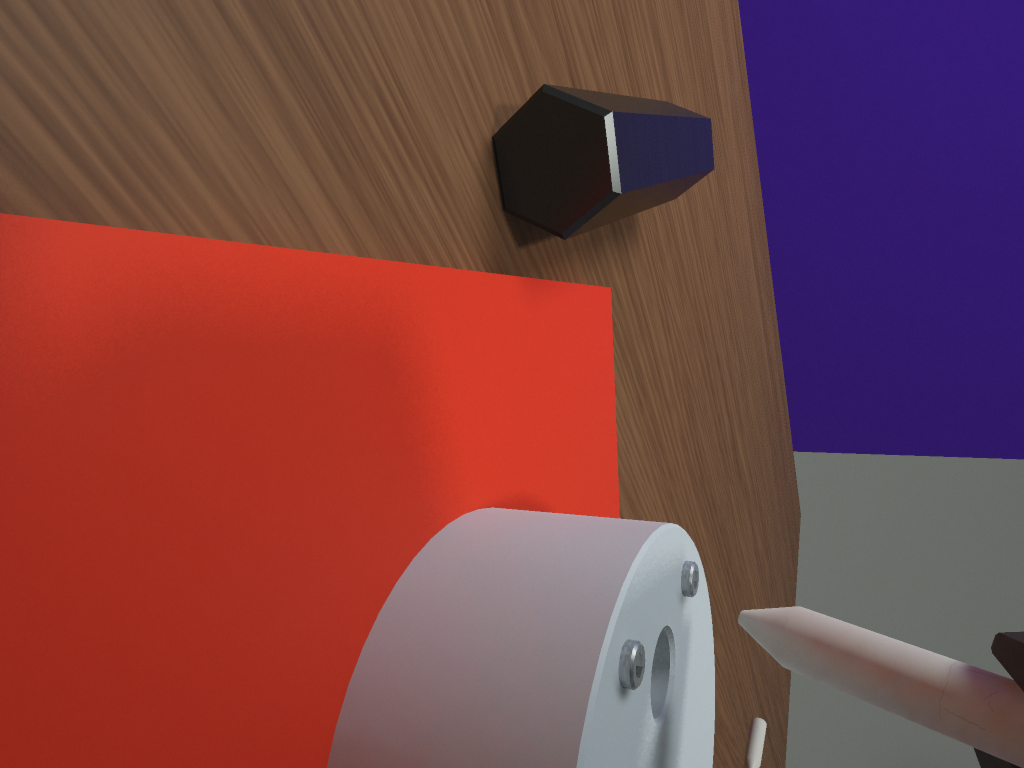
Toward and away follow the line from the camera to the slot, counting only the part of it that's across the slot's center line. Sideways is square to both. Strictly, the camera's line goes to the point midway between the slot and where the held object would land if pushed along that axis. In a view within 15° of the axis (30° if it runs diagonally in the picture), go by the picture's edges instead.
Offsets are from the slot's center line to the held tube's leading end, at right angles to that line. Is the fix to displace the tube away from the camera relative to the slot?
No
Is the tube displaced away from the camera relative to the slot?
Yes
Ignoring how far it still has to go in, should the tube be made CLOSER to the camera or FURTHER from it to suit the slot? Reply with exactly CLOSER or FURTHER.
CLOSER
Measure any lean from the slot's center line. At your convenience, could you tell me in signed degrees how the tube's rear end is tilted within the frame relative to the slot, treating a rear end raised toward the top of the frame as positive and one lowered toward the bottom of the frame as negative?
-13°
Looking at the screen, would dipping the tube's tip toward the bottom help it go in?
Yes
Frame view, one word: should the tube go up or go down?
down
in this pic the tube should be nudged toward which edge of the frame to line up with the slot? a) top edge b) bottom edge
b
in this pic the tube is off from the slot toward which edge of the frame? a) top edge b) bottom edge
a
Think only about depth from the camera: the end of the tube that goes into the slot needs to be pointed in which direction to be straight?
Toward the camera
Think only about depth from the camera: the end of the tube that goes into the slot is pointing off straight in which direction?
Away from the camera
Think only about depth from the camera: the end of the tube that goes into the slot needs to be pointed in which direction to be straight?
Toward the camera
